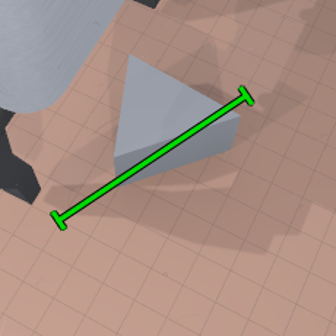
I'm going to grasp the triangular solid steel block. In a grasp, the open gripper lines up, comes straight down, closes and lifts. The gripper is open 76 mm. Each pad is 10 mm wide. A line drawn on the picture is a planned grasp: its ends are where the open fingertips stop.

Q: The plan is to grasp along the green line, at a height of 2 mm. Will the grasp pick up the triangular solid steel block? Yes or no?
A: Yes
